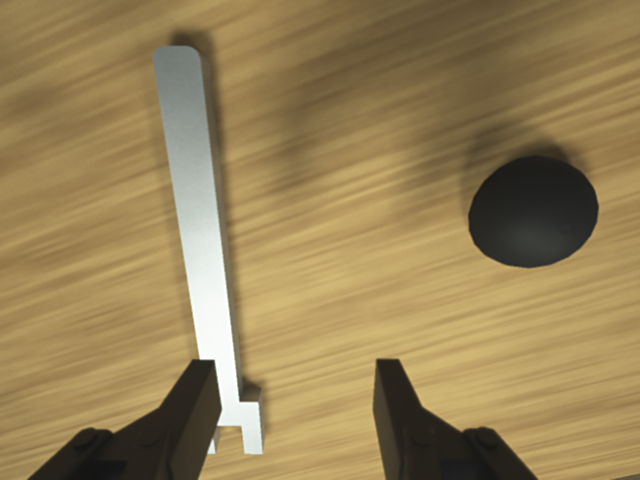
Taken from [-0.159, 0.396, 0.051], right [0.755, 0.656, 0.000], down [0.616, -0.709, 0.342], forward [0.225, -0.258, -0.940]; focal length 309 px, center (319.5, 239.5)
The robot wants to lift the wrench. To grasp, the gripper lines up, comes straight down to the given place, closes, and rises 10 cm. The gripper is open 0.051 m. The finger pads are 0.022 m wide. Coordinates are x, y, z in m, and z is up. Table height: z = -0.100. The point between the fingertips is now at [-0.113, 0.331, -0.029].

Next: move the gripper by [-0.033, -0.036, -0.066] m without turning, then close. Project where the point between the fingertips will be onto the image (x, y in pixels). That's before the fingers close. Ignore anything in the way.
[214, 297]

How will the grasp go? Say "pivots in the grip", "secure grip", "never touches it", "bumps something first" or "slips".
secure grip
